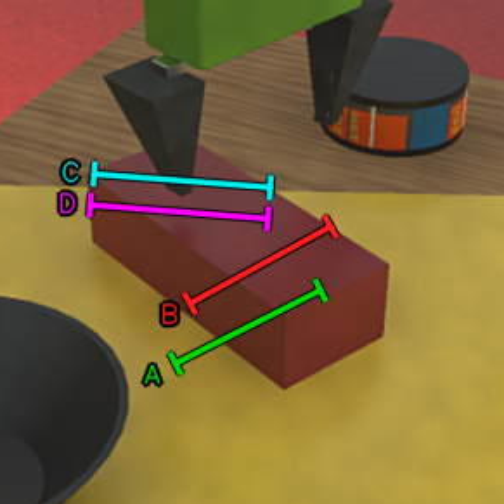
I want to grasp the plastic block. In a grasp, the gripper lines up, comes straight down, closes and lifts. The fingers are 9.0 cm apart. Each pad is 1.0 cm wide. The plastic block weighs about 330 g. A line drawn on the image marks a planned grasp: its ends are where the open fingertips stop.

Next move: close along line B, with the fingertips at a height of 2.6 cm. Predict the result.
It's held firmly, and lifts cleanly.
